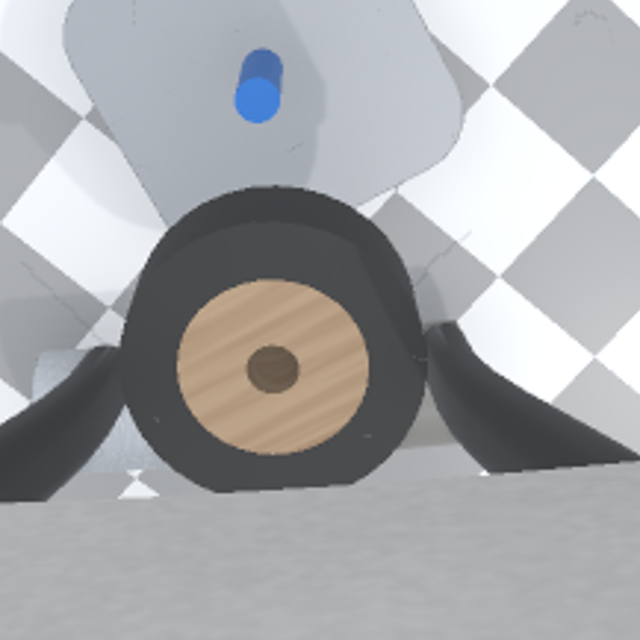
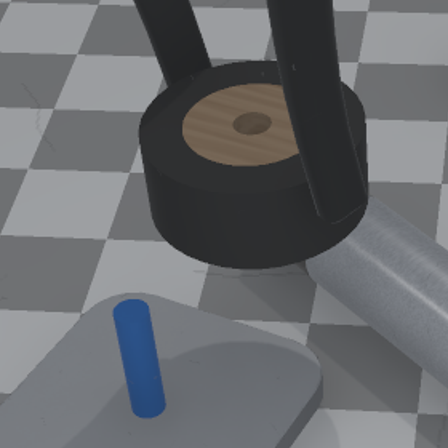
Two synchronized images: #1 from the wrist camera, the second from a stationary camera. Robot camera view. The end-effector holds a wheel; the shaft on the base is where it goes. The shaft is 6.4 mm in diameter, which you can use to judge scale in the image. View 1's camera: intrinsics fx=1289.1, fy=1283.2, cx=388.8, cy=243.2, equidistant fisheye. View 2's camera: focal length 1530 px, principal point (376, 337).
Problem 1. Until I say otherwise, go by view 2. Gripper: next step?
Move the wheel 25 mm to the left and 14 mm toward the viewer. Then slide it straight on.
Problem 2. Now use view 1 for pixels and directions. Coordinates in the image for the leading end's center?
(275, 319)
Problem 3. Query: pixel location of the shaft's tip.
(257, 100)
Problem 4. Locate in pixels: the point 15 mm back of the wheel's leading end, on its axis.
(273, 363)
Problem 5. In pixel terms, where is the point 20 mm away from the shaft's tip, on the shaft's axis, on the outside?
(252, 134)
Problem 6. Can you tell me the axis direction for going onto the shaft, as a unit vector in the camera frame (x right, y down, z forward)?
[-0.07, -0.32, 0.95]
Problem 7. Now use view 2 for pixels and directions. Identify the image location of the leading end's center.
(260, 201)
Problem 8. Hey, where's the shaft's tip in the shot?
(130, 311)
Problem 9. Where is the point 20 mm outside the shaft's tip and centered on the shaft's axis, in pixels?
(114, 222)
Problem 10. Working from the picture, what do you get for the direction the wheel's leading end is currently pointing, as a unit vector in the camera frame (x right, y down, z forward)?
[0.03, 0.73, 0.69]
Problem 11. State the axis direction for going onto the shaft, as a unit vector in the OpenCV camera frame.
[0.03, 0.73, 0.69]
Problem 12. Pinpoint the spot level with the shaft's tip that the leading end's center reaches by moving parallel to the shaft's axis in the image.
(264, 240)
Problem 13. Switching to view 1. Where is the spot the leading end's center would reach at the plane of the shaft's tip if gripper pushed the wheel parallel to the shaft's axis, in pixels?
(276, 296)
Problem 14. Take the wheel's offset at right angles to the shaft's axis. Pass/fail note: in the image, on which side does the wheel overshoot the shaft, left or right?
Right
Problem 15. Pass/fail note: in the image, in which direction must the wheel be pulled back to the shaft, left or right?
Left
